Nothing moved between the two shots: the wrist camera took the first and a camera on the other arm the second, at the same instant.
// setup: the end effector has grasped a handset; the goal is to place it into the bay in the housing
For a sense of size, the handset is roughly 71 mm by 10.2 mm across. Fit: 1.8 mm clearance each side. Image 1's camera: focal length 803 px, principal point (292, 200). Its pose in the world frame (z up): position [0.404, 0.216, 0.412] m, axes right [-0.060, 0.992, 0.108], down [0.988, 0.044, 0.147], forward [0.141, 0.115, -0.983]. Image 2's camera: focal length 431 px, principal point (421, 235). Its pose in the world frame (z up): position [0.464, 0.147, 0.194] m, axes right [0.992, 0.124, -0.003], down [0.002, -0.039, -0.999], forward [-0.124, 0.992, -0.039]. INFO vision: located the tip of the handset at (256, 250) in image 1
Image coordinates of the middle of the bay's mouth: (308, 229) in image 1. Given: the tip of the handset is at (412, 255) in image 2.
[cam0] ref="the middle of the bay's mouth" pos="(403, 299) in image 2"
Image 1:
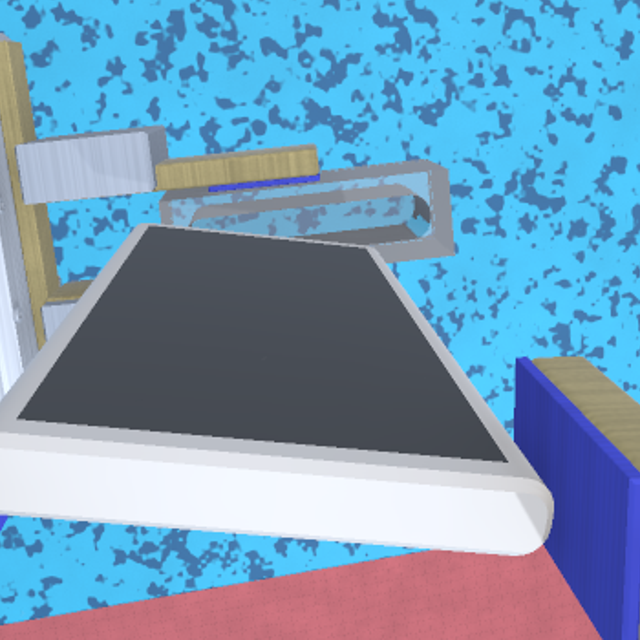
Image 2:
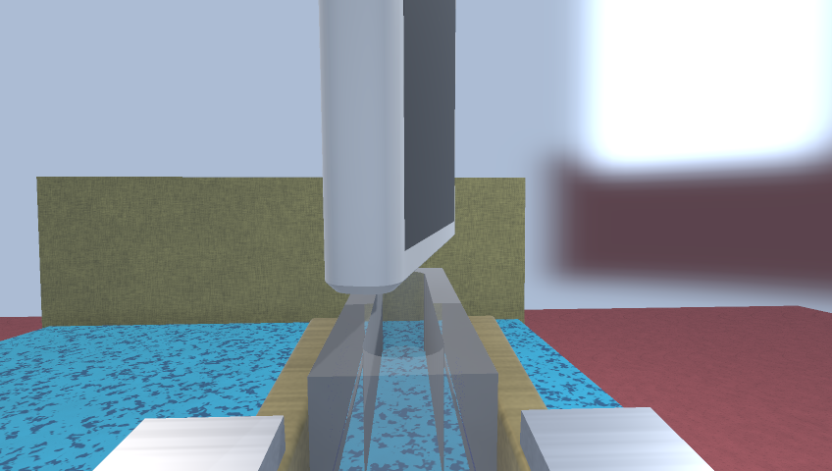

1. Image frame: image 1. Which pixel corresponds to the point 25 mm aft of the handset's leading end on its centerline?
(257, 271)

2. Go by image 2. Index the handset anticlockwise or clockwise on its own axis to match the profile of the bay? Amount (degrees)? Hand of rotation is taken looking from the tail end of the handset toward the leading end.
anticlockwise, 13 deg

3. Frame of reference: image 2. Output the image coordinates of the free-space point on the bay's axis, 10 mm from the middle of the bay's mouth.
(403, 258)

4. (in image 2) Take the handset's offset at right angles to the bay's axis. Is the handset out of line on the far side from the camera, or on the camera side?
On the camera side, 16 mm.

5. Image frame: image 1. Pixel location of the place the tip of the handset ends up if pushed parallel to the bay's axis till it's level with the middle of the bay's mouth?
(256, 241)

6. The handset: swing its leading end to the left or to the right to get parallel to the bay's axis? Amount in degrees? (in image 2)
0 deg

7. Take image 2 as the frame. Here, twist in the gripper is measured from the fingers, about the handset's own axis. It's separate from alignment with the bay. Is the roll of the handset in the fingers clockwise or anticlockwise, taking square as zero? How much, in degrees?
clockwise, 8 deg

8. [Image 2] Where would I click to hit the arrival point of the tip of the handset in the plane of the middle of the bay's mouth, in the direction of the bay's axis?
(413, 318)

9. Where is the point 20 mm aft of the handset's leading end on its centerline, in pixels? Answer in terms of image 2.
(412, 154)
